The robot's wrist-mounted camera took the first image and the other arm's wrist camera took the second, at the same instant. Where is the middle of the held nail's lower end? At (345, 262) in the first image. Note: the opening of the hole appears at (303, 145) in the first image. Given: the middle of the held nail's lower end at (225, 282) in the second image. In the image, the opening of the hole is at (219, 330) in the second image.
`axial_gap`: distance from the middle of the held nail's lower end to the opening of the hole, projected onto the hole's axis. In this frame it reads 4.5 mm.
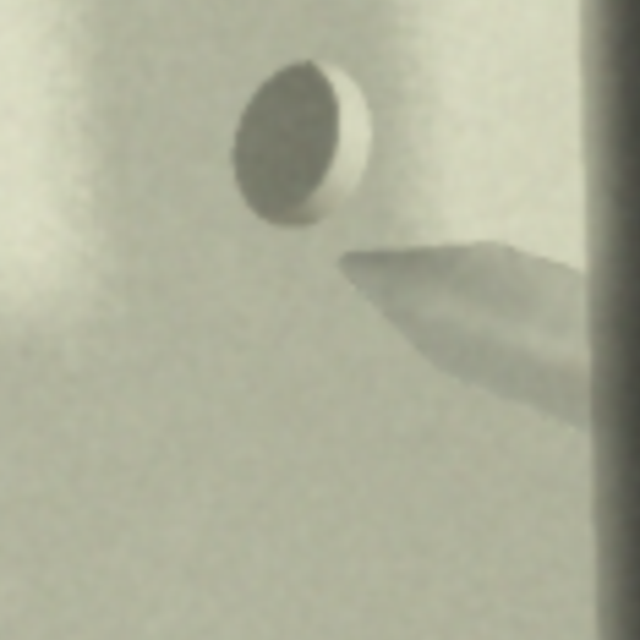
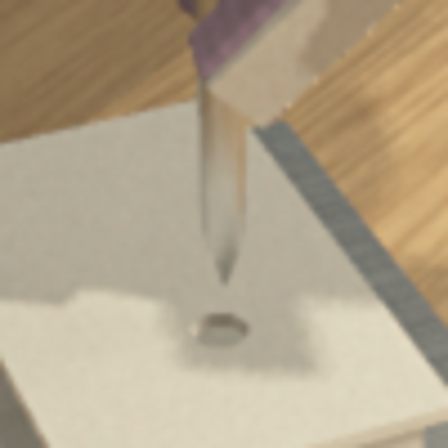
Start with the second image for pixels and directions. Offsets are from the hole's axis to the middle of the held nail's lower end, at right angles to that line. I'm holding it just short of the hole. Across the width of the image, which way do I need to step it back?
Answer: To the left.

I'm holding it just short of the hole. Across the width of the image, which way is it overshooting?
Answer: To the right.

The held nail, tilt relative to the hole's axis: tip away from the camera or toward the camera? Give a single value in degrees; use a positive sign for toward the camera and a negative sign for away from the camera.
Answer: 0.0

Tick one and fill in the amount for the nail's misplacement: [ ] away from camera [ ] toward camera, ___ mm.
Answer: Away from camera, 4.0 mm

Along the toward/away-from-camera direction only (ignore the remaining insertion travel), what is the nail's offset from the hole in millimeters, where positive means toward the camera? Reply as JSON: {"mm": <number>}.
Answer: {"mm": -4.0}
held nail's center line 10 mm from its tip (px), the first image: (496, 319)
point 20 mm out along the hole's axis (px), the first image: (610, 250)
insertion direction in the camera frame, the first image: [-0.67, -0.25, 0.70]
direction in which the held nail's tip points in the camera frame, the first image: [-0.67, -0.25, 0.70]
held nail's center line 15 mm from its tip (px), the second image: (223, 185)
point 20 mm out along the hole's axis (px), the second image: (217, 201)
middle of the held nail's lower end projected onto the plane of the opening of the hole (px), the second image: (225, 310)
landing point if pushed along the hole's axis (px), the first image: (281, 238)
